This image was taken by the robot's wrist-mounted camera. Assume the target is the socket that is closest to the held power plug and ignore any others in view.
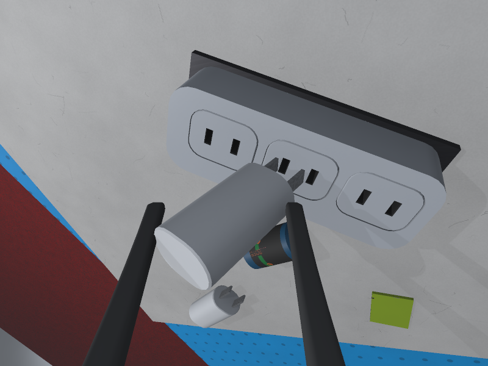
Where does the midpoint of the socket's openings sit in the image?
(297, 171)

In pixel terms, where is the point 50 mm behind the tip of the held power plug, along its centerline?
(203, 240)

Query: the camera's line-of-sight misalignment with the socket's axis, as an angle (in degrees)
37 degrees

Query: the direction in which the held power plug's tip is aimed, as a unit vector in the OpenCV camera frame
[0.64, -0.49, 0.59]

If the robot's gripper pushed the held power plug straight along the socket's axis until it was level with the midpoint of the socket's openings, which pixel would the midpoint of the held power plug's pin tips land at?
(291, 163)

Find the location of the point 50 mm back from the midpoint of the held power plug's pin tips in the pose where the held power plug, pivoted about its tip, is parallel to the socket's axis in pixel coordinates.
(252, 263)

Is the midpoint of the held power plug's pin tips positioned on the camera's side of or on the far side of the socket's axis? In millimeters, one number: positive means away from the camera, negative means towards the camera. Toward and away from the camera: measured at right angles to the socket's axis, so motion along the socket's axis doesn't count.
-2.8

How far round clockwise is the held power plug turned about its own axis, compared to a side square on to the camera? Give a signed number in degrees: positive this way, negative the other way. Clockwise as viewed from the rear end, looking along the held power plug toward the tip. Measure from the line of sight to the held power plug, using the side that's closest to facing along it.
-34

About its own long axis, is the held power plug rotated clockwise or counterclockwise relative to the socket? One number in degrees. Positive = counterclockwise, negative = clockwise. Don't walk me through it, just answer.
13

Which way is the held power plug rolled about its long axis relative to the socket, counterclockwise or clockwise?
Counterclockwise

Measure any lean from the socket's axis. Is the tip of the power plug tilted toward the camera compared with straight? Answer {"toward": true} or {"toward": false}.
{"toward": true}

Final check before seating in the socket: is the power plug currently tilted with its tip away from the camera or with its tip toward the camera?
It is tilted with its tip 4° toward the camera.

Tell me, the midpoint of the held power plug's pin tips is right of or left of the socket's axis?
Left

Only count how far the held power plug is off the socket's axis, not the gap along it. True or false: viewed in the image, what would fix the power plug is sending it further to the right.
True
